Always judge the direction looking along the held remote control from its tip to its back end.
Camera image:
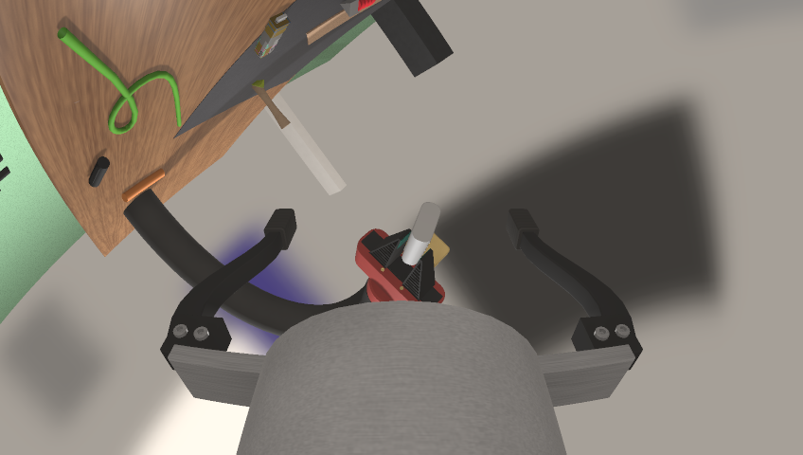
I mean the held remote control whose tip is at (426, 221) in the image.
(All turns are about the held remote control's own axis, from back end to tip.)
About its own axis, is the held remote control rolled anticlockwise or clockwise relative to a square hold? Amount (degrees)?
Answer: anticlockwise, 24°
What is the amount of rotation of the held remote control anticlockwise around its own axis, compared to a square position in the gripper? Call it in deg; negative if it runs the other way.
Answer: 24
